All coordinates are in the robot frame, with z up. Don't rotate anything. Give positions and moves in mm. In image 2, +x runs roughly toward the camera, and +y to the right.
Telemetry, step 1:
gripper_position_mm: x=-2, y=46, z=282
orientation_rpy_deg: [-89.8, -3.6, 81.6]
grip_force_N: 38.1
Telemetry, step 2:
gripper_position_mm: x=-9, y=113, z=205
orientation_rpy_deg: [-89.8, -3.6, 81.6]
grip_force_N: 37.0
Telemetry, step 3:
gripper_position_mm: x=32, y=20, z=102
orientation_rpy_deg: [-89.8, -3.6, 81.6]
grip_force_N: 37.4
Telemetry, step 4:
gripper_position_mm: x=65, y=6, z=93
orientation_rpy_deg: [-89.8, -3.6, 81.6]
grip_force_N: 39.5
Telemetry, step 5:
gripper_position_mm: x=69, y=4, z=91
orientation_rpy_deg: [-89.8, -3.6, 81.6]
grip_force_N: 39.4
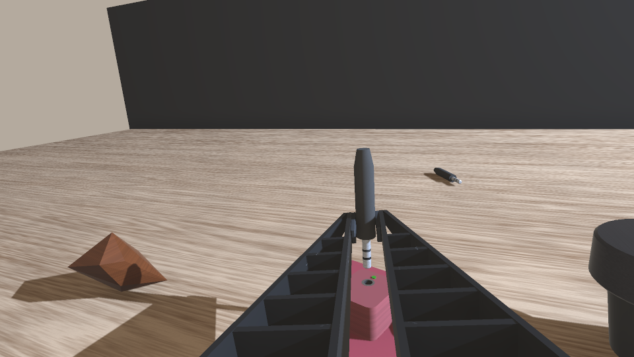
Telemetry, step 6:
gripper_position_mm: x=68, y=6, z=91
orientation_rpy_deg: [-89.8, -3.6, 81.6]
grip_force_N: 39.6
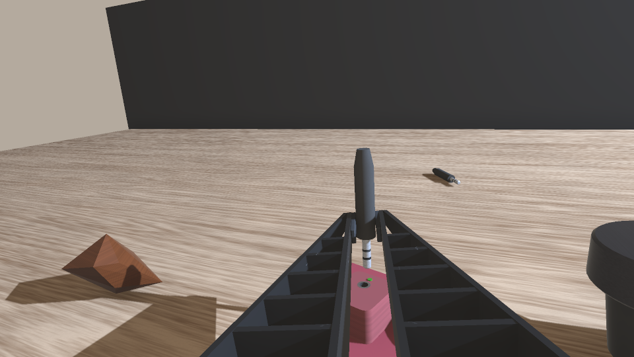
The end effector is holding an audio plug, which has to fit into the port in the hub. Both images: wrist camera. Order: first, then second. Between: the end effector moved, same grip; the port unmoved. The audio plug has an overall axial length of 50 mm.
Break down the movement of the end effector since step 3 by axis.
x=36, y=-14, z=-11
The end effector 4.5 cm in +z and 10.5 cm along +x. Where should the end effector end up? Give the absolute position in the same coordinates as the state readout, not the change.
x=173, y=6, z=136
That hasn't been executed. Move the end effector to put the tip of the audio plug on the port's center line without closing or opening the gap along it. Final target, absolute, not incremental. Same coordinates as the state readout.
x=69, y=4, z=91
